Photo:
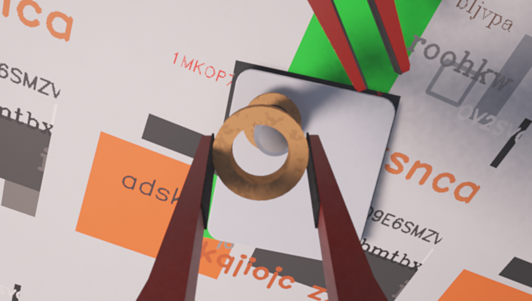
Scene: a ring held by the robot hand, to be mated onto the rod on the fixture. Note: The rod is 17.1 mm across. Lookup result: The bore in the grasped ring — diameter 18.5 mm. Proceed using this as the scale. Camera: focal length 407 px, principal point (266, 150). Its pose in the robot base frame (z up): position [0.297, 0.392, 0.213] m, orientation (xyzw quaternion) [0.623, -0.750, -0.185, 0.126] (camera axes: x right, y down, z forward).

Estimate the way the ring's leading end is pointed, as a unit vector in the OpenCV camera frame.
[-0.01, -0.19, 0.98]

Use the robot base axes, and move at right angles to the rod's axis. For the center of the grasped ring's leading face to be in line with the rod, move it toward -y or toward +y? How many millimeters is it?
-y, 5.8 mm

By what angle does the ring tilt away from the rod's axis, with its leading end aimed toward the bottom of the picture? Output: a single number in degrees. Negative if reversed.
0

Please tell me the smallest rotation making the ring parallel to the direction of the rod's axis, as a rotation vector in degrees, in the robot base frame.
[0, 0, 0]

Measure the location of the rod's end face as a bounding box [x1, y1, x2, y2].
[258, 119, 291, 152]

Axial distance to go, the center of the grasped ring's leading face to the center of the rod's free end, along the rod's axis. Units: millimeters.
Can't tell exactly when looking along the axis: probably 13 to 30 mm. A side view would settle it.

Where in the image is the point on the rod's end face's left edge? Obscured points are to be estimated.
(258, 136)

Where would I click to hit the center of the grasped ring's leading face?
(260, 148)

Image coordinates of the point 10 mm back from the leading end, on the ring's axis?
(260, 154)

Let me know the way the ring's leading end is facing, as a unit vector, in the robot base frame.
[-0.24, 0.10, -0.96]

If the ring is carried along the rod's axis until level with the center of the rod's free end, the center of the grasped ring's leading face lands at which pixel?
(260, 136)

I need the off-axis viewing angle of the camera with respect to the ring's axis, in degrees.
11 deg

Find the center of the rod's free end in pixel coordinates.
(275, 136)

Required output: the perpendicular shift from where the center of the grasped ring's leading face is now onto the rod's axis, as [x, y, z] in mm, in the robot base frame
[-1.1, -5.8, -0.3]
